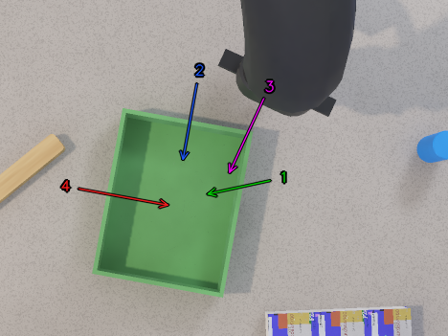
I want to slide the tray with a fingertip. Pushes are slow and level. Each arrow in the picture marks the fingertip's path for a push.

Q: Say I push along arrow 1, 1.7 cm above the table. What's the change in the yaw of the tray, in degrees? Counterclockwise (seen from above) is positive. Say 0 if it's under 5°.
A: 0

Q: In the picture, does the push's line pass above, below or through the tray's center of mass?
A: Through it

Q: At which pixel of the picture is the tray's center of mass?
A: [172, 203]

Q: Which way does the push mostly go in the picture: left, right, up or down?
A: left

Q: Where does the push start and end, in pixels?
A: From [270, 180] to [208, 193]
